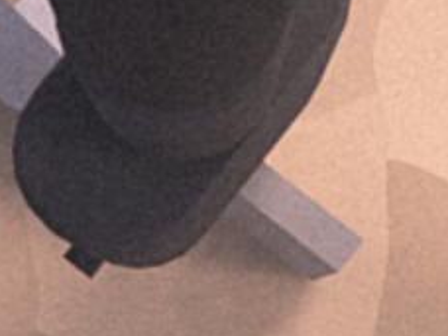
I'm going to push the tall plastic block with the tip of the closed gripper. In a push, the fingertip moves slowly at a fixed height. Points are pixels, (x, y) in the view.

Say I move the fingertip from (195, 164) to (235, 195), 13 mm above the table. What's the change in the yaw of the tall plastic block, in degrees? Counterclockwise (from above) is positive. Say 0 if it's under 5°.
0
